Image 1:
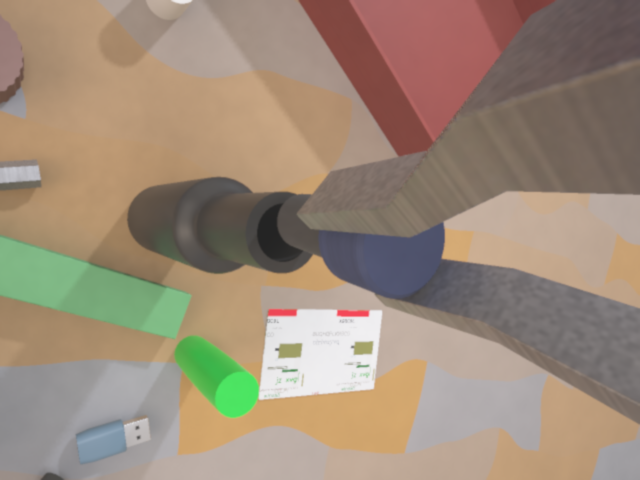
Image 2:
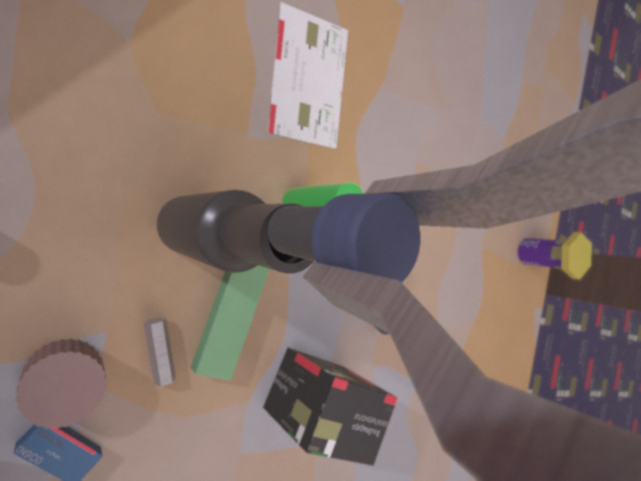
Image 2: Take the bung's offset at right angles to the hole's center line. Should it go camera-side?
No.
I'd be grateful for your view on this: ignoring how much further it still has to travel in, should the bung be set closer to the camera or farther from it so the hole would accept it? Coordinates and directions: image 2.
farther
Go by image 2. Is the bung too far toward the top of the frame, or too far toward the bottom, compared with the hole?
Too far toward the top
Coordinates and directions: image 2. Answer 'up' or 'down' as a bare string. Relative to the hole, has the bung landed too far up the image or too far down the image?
up
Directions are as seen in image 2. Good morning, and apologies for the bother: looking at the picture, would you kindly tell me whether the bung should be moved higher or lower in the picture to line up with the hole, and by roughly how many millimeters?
Lower, by 2.6 mm
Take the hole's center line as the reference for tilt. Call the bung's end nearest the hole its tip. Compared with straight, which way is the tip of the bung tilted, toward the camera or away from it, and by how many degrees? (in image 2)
Toward the camera, 4.4°
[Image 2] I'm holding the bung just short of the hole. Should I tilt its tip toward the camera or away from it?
Away from the camera.
